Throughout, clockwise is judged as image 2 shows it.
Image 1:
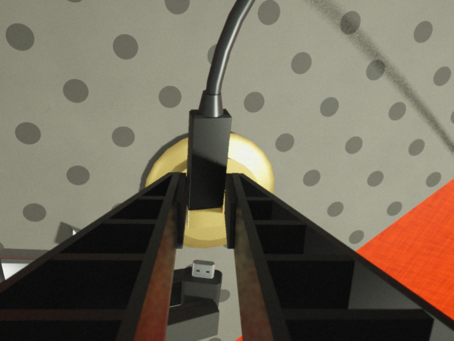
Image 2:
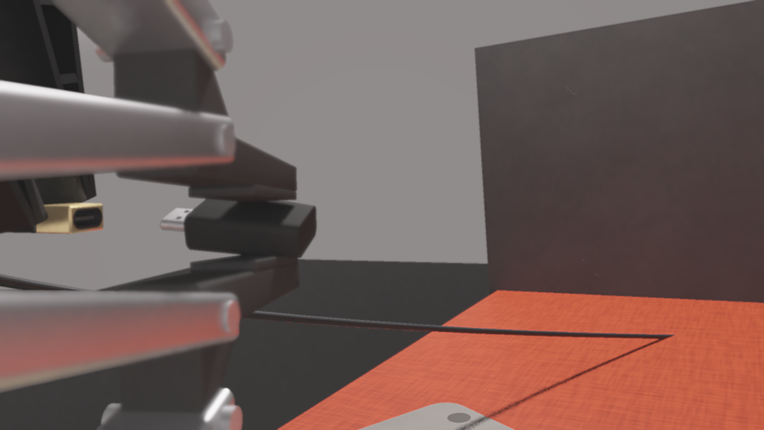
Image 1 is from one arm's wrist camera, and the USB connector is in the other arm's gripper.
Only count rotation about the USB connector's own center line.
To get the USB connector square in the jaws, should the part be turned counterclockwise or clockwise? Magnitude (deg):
Clockwise, 23°
